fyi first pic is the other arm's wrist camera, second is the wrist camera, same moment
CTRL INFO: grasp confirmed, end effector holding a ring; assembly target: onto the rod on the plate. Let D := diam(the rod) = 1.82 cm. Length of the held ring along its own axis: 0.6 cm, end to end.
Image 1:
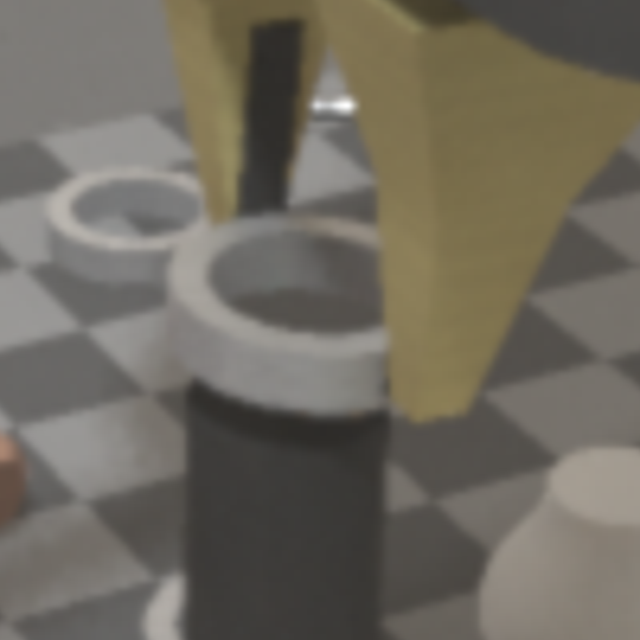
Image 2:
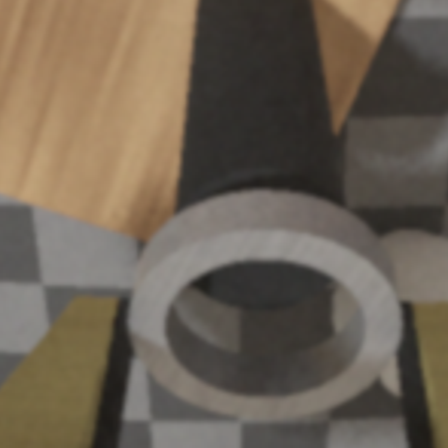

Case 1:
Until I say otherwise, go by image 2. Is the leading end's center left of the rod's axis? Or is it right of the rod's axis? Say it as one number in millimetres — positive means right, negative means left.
0.3
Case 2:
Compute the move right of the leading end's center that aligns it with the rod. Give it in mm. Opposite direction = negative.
-0.3
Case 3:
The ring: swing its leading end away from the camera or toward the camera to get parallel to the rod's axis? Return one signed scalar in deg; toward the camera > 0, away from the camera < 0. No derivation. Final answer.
-3
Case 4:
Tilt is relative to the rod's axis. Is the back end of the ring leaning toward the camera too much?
No
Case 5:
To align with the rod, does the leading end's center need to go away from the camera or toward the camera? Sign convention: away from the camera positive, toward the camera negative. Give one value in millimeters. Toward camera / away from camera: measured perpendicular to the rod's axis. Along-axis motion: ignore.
-2.0
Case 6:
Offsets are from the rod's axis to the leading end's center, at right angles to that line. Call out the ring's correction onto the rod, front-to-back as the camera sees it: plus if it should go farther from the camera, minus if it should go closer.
-2.0 mm
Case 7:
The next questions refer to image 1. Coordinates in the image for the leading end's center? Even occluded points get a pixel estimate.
(306, 340)
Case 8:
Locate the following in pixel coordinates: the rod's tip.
(287, 398)
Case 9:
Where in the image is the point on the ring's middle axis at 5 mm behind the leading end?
(311, 290)
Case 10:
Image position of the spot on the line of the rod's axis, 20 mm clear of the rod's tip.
(293, 198)
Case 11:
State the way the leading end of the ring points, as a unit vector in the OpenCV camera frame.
[-0.07, 0.91, 0.41]
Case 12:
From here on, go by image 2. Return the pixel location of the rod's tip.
(261, 243)
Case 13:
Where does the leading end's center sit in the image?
(265, 291)
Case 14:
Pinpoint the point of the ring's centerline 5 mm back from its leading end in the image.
(265, 326)
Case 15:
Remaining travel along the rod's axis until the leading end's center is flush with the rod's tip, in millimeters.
5.2 mm
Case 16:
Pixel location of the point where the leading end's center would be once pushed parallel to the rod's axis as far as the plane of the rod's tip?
(264, 258)
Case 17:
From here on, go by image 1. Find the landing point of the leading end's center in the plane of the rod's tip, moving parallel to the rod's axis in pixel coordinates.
(305, 391)
